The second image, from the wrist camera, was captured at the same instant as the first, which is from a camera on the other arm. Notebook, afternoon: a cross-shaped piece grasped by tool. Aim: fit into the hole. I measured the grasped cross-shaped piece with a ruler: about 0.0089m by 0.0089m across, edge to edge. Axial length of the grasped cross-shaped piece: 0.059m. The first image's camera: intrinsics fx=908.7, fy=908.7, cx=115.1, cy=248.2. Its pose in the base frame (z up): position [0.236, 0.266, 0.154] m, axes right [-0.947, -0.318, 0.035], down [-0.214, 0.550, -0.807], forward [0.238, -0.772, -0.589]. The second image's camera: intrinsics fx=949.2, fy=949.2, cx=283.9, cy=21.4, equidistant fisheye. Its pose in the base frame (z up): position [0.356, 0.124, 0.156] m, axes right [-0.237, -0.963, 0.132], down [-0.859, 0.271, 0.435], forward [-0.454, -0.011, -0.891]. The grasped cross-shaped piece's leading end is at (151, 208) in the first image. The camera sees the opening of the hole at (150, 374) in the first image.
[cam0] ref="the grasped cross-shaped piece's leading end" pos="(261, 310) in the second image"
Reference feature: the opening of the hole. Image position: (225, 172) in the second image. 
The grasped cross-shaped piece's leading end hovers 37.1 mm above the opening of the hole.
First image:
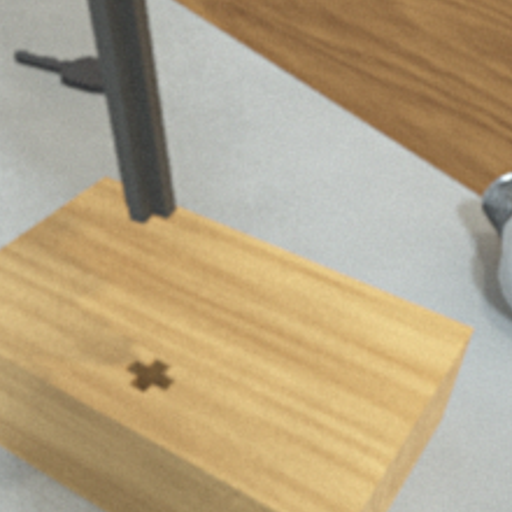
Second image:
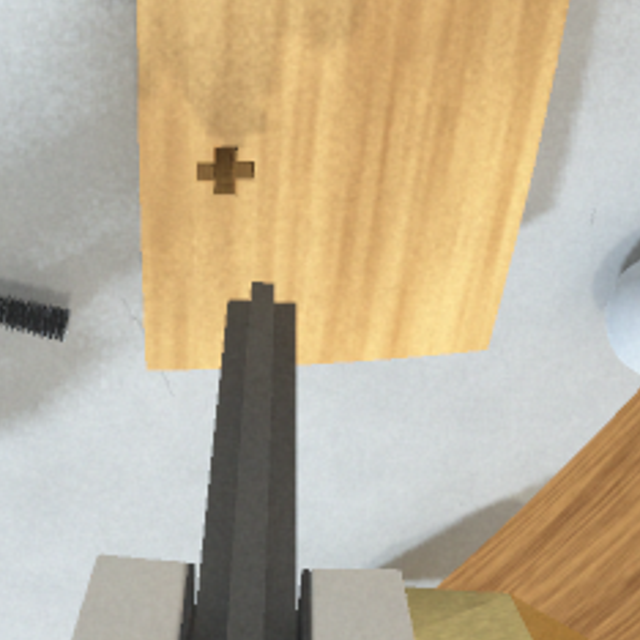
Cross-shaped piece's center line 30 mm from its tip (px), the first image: (125, 55)
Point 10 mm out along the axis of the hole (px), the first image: (153, 336)
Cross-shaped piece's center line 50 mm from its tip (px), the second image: (246, 622)
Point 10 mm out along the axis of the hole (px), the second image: (230, 208)
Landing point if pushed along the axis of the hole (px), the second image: (236, 154)
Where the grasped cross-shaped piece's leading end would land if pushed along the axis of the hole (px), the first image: (140, 362)

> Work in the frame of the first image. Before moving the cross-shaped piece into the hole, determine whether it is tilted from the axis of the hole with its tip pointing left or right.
Right

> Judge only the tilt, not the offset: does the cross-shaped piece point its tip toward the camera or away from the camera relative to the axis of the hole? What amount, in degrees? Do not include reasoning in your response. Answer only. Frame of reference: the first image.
Away, 3 degrees

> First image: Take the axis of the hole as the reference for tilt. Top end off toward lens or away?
toward

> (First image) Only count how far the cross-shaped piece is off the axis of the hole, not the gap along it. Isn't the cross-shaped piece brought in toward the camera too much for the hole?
No

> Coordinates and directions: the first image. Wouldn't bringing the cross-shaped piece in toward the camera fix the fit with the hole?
Yes

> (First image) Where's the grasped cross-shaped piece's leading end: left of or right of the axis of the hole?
Left
